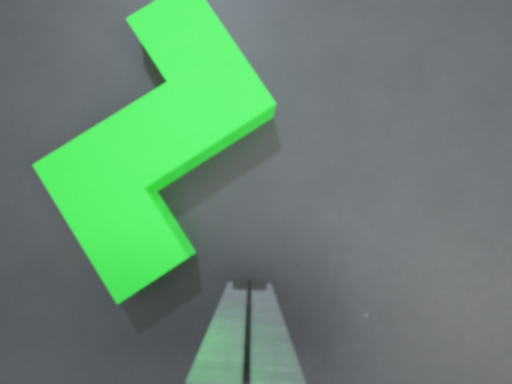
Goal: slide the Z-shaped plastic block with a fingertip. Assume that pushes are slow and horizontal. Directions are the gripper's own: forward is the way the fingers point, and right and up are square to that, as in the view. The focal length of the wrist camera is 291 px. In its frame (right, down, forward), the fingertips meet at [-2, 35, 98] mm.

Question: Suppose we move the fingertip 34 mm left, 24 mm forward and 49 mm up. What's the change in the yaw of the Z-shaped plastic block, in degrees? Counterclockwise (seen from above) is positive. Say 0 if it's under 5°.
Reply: 0
